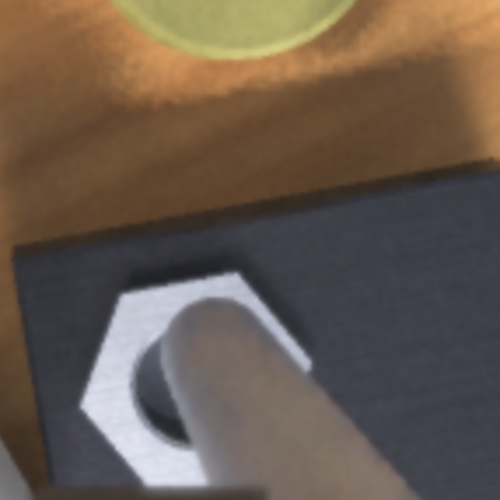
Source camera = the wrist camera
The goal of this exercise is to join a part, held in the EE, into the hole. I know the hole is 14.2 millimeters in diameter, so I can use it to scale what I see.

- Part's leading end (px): [215, 352]
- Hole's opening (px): [196, 384]
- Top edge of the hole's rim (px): [196, 323]
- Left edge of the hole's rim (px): [136, 385]
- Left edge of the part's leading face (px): [160, 353]
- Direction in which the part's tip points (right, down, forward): [-0.11, 0.04, 0.99]
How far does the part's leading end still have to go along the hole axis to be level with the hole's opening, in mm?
Unclear when looking along the axis: about 20 to 48 mm. A side view would settle it.
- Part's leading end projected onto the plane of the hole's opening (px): [199, 326]
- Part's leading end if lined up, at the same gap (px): [212, 415]
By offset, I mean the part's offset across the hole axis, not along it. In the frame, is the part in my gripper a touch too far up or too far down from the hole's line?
up
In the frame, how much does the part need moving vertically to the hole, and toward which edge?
6.7 mm, toward the bottom edge
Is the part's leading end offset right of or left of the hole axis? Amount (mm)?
0.3 mm right
